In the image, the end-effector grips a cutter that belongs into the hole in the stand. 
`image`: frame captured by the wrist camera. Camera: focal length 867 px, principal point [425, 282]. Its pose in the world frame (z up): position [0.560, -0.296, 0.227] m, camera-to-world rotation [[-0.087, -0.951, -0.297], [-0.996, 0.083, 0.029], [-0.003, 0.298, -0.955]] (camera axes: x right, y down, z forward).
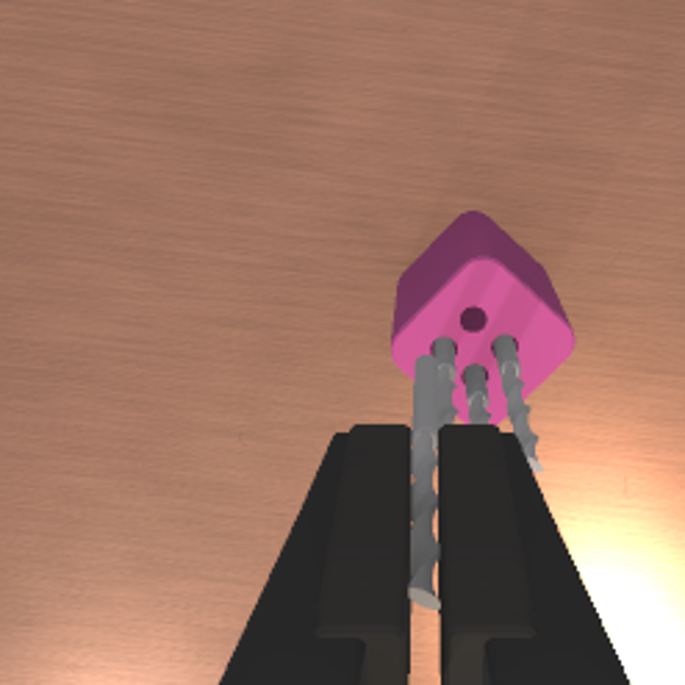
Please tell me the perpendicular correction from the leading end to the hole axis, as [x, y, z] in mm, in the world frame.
[-0.4, -10.3, 0.0]

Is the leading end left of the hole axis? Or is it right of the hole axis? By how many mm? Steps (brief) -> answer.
Leading end at [426, 364], hole at [473, 319]
Gap along the axis ≈ 24.3 mm
Pushed straight in, it lands at [426, 321]
Its miss has a component of 46.7 px left
Scale that way ≈ 4.52 px/mm
Offset = 46.7 / 4.52 = 10.3 mm
Final answer: 10.3 mm left

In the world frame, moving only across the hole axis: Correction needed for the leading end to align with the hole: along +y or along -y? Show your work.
Move right ≈ 10.3 mm, along [-0.01, -1.00, 0.00]
Move farther from the camera ≈ 0.3 mm, along [-1.00, 0.01, 0.00]
y: 10.3 × -1.0 + 0.3 × 0.01 = -10.3 mm
Final answer: -y

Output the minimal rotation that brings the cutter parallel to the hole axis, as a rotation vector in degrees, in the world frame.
[0, 0, 0]
